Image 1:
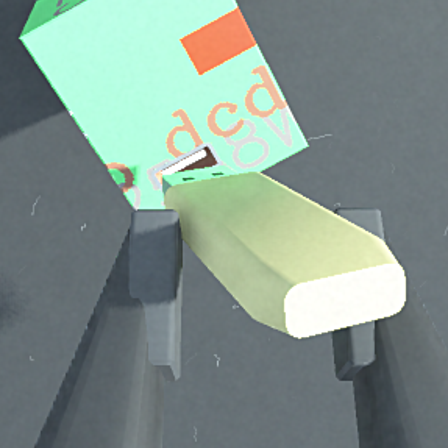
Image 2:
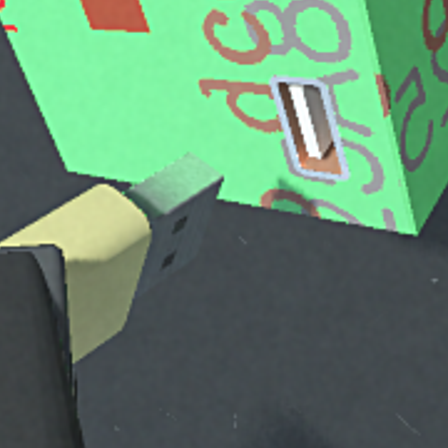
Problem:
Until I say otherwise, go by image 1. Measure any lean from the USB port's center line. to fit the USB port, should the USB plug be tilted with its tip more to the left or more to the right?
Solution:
right

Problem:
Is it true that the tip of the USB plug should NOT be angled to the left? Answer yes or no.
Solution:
yes

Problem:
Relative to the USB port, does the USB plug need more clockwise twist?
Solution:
No.

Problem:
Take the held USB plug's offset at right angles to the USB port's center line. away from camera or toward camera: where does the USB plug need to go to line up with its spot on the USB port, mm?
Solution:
away from camera, 5.0 mm

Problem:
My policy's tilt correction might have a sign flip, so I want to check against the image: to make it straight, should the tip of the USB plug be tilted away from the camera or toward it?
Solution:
The tip should be tilted toward the camera.
